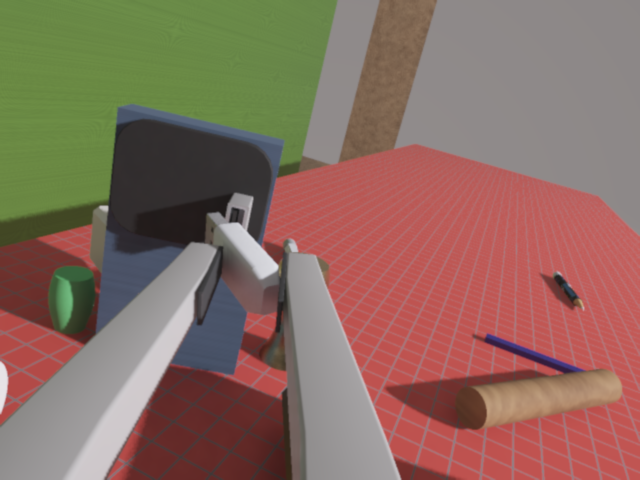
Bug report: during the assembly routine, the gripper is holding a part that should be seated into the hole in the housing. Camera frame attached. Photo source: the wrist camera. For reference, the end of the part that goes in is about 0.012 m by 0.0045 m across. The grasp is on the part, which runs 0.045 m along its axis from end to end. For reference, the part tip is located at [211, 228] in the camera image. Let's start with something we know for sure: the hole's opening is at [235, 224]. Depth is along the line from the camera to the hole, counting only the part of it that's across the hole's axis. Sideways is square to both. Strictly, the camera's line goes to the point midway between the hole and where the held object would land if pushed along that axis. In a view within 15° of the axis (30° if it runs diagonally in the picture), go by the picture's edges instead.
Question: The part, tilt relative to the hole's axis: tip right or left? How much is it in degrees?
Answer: left, 33°

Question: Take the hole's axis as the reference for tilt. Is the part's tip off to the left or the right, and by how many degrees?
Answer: The left, 33°

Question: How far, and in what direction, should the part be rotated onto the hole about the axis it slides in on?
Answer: 7 degrees clockwise

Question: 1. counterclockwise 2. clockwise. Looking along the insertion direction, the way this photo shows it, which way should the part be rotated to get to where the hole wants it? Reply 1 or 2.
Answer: 2

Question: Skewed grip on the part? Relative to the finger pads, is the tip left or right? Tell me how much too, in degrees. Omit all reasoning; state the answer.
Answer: left, 32°

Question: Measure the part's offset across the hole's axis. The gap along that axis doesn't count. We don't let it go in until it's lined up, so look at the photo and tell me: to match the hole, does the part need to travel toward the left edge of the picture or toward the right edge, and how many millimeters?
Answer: Toward the right edge, 7 mm

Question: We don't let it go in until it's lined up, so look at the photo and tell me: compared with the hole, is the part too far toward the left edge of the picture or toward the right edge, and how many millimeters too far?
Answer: Toward the left edge, 7 mm

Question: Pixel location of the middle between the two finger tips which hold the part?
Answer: [252, 262]

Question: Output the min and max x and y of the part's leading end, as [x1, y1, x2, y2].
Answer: [204, 212, 219, 244]

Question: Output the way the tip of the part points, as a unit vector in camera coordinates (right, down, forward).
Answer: [-0.52, -0.49, 0.70]

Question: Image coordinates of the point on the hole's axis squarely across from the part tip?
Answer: [230, 234]

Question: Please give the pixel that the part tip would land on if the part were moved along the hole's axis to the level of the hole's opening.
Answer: [217, 218]
